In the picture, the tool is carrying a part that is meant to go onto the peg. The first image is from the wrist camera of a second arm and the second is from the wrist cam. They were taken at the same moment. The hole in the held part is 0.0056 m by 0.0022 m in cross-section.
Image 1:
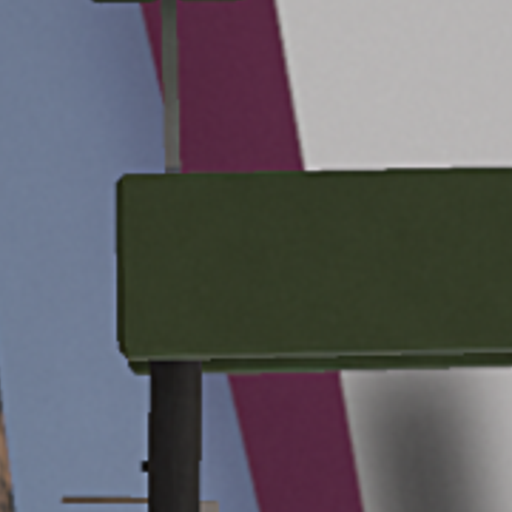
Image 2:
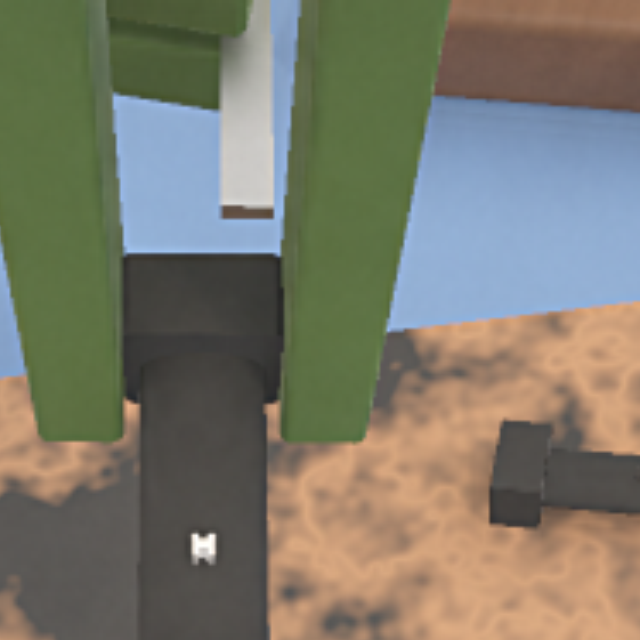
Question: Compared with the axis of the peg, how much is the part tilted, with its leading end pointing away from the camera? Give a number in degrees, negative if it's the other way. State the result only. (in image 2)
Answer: -1.7

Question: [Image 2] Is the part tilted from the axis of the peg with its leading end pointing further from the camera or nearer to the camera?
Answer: nearer

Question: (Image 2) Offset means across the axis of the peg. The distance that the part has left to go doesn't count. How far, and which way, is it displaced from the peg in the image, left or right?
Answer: 4.5 mm left

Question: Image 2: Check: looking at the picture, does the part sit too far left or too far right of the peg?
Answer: Too far left
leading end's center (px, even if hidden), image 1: (176, 243)
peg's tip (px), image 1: (172, 171)
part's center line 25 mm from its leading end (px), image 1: (174, 468)
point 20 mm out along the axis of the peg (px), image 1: (176, 342)
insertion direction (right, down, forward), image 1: [-0.02, -0.99, 0.12]
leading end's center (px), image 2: (202, 289)
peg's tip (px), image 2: (247, 212)
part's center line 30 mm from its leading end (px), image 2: (203, 572)
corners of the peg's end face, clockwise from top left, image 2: (221, 205), (274, 206), (273, 218), (221, 218)
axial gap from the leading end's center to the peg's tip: 9.3 mm
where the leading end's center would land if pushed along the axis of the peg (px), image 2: (202, 210)
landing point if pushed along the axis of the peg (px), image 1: (174, 162)
